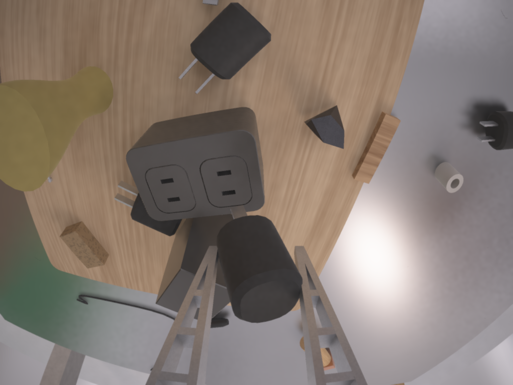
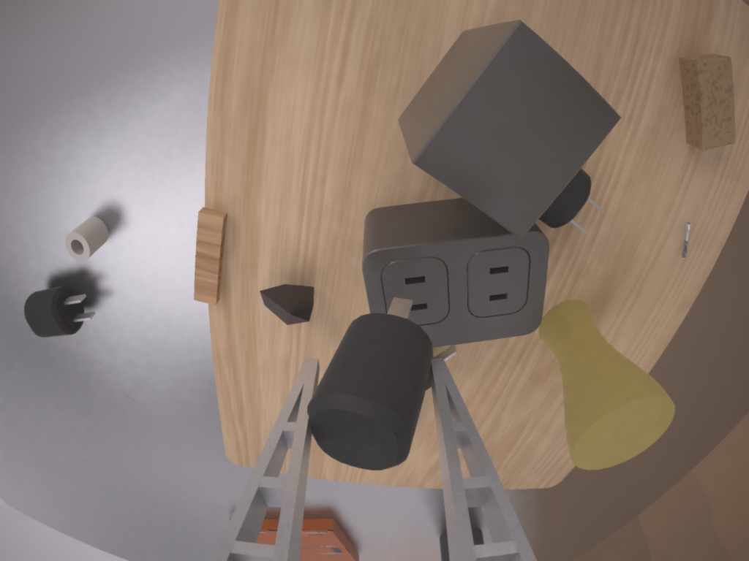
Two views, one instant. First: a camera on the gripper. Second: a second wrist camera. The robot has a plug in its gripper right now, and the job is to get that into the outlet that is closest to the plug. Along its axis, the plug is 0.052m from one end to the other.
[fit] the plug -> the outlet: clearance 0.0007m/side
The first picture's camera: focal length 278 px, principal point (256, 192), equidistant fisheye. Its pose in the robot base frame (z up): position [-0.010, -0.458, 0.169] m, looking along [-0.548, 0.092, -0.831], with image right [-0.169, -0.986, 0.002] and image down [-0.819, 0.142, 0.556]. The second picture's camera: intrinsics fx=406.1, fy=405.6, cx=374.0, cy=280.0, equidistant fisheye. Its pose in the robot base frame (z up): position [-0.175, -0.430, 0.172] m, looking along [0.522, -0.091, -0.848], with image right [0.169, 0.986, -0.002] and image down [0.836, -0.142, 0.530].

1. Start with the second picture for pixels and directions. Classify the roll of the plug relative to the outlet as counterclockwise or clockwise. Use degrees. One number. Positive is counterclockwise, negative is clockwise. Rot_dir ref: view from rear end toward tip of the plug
-8
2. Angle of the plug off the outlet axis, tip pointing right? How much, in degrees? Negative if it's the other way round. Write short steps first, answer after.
Tip at (402, 315)
50 mm back along its center line: (357, 434)
If it were straight, that would be at (413, 437)
The difference has a component of 55.3 px left
At about 4.08 px/mm, that's 55.3 / 4.08 = 13.6 mm
Its rear end leans asin(13.6 / 50) = 16° that way, so its tip points right
Answer: 16
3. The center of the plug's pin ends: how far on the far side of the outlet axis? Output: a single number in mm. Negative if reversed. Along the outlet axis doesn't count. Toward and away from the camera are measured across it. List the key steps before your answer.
The second picture: tip at (402, 315), outlet at (416, 294)
The first picture: tip at (237, 217), outlet at (226, 183)
Let g be the gap along the axis, d the offset away from the second picture's camera, and s the offset to the right in the second picture
s ≈ -5.8 mm
In the second picture it looks 6.3 mm out along the axis: 0.56 g + 0.82 d + 0.03 s = 6.3
In the first picture it looks 15.7 mm out along the axis: 0.54 g - 0.79 d + 0.29 s = 15.7
Solving: g = 21.9 mm, d = -7.0 mm
Answer: -7.0
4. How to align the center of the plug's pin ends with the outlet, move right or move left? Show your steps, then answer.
Tip at (402, 315), outlet at (416, 294)
Gap along the axis ≈ 21.9 mm
Pushed straight in, it lands at (399, 280)
Its miss has a component of 15.2 px left
Scale that way ≈ 2.6 px/mm
Offset = 15.2 / 2.6 = 5.8 mm
Answer: Right
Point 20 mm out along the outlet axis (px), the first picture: (222, 205)
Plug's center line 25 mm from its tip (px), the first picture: (250, 252)
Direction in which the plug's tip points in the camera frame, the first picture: [-0.27, -0.51, 0.81]
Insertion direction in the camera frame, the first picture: [0.00, -0.56, 0.83]
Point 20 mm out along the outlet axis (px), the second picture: (421, 326)
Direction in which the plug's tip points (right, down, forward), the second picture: [0.27, -0.53, 0.80]
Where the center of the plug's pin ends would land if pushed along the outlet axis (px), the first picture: (239, 192)
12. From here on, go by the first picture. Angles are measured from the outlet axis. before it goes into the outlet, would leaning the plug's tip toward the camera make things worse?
no
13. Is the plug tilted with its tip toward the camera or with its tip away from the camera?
It's tilted 4° with its tip away from the camera.
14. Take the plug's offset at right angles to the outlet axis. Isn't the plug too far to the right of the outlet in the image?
Yes
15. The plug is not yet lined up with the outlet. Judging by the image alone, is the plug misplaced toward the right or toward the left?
Toward the right
